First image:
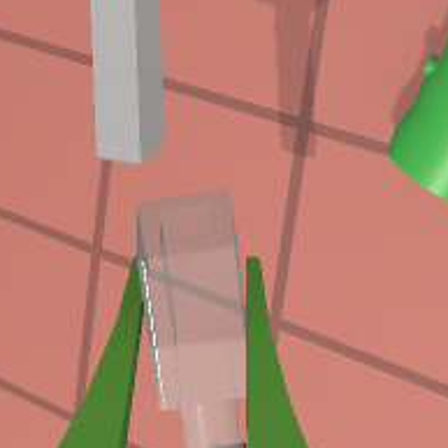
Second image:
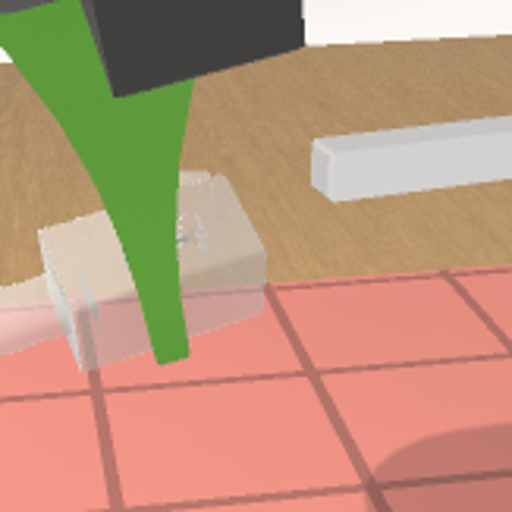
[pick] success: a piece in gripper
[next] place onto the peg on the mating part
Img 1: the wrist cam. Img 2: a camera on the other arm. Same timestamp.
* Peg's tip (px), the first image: (131, 153)
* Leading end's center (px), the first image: (185, 221)
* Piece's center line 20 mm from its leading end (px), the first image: (200, 342)
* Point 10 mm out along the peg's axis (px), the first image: (134, 226)
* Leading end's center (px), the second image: (244, 243)
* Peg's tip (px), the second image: (319, 170)
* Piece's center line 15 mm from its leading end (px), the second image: (131, 280)
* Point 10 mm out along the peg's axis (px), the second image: (246, 179)
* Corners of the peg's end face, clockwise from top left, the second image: (311, 144), (329, 155), (328, 197), (311, 184)
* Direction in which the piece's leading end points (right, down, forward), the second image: [0.93, -0.31, 0.19]
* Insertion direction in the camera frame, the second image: [0.95, -0.15, 0.27]
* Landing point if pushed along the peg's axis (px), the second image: (331, 231)
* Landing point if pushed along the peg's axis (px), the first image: (182, 139)
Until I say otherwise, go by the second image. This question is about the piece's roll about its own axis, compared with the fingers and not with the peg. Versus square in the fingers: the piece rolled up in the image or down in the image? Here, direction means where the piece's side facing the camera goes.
Down
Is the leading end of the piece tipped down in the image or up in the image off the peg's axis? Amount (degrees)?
9° up
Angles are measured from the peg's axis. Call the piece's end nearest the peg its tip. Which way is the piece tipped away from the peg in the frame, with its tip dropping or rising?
rising
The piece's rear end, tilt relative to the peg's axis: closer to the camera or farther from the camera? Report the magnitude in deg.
3° farther
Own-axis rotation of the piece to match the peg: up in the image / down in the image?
Up
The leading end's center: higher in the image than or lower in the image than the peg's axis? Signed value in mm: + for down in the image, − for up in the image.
7.9
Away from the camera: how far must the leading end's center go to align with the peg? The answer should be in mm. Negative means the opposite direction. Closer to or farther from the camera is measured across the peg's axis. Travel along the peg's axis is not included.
1.4
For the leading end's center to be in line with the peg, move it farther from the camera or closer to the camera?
Farther
